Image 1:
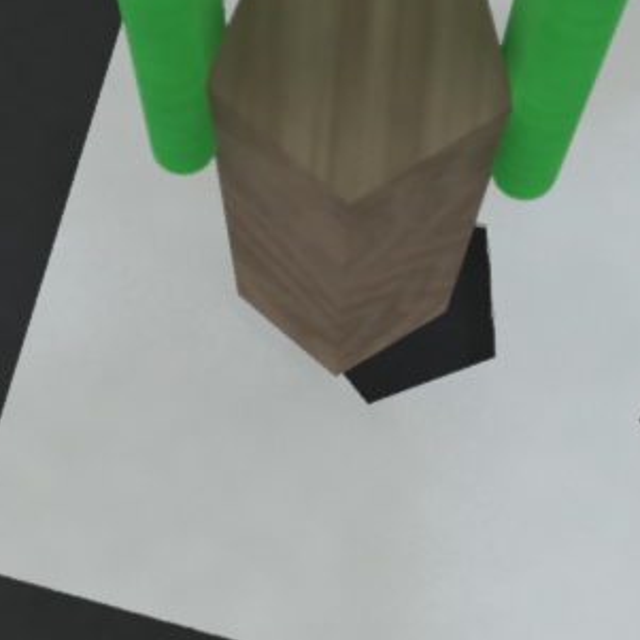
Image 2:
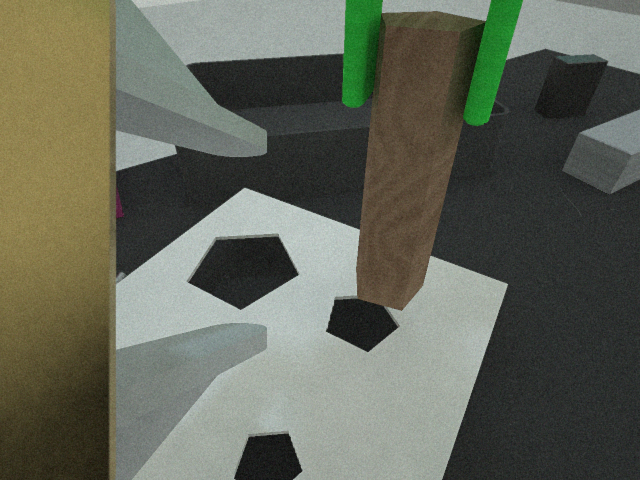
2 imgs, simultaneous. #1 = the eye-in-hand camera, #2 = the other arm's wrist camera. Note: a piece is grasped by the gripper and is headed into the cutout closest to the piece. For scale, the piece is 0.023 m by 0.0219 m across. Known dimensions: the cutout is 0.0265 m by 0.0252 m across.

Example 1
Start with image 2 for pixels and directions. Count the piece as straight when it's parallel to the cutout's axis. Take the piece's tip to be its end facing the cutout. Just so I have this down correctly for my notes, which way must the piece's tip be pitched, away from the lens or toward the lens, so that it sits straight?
Away

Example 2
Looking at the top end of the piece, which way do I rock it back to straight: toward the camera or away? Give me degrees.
Toward the camera, 3°

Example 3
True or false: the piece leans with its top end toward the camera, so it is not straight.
False

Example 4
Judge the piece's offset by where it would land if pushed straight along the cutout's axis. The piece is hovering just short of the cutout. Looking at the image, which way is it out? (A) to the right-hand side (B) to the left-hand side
A

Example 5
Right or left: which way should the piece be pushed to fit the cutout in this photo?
It should be pushed to the left.

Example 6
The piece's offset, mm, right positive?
7.0 mm

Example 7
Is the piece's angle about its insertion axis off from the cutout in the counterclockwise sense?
Yes.

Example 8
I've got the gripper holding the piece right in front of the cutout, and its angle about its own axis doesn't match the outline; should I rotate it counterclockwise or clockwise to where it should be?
Rotate it 11° clockwise.

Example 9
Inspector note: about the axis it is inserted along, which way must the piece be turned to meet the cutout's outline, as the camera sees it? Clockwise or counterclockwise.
clockwise

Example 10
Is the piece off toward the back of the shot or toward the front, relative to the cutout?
Toward the back
